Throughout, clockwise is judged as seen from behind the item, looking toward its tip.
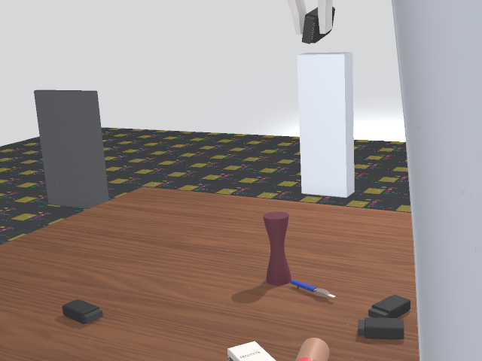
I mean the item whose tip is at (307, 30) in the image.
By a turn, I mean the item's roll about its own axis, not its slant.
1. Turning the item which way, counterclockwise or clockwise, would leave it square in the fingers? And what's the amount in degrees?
clockwise, 15°

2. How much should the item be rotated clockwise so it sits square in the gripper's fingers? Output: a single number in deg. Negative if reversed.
+15
